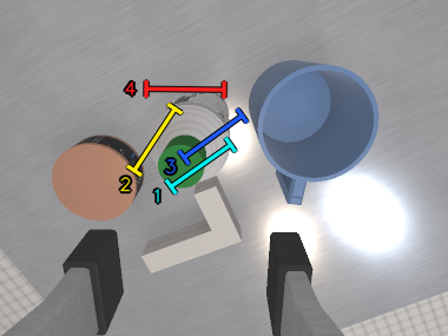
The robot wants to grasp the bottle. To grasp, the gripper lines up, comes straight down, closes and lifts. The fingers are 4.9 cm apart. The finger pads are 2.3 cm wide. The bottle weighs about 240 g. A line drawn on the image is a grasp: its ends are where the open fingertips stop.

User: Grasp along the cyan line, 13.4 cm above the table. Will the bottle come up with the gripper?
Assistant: Yes
